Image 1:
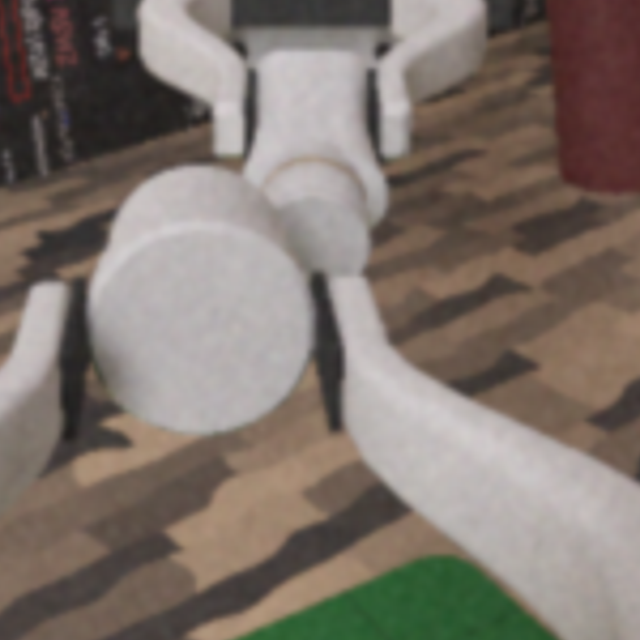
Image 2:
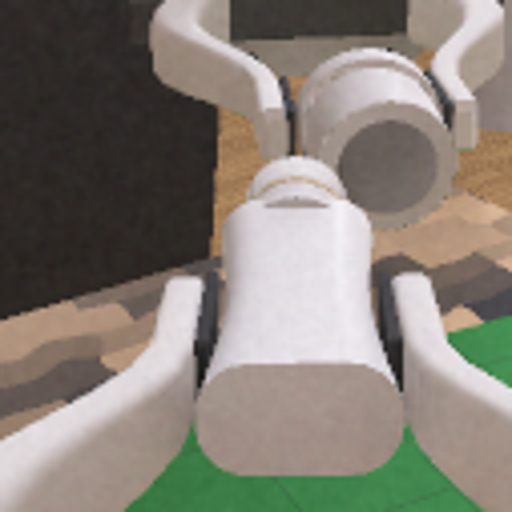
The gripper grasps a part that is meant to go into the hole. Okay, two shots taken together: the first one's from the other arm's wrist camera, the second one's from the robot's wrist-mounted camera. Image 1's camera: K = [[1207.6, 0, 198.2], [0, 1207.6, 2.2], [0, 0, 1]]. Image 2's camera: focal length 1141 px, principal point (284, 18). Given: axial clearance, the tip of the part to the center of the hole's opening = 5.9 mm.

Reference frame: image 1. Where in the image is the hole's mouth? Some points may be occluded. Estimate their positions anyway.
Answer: (198, 249)

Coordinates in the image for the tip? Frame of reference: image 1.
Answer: (313, 246)

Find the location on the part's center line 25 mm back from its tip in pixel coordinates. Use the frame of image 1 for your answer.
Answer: (312, 170)

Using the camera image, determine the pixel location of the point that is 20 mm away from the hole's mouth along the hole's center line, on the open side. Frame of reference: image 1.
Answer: (197, 196)

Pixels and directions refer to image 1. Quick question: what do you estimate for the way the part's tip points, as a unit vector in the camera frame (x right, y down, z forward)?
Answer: [-0.09, 0.29, -0.95]

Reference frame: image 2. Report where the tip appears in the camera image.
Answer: (296, 202)

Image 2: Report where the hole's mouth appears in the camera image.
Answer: (387, 168)

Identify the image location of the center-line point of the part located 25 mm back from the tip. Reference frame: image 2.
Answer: (297, 267)

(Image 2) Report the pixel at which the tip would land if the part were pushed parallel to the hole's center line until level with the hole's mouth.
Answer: (292, 187)

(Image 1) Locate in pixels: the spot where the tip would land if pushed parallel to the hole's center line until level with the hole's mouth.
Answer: (317, 264)

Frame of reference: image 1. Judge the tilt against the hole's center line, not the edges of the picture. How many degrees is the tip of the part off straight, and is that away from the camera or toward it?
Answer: 4.5°, away from the camera

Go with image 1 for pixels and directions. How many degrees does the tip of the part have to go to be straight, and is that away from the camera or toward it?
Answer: 4.5°, toward the camera

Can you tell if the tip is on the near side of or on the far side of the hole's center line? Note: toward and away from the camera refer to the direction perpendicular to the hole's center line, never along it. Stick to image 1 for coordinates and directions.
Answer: far side

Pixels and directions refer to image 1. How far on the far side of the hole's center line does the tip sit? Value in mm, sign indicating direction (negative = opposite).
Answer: 4.4

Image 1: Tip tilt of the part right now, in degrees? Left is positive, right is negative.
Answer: +6.2°

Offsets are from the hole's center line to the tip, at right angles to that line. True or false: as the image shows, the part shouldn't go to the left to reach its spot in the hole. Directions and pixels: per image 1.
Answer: False

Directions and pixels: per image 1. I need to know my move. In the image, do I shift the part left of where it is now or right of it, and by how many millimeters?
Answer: Left of it, 15.5 mm
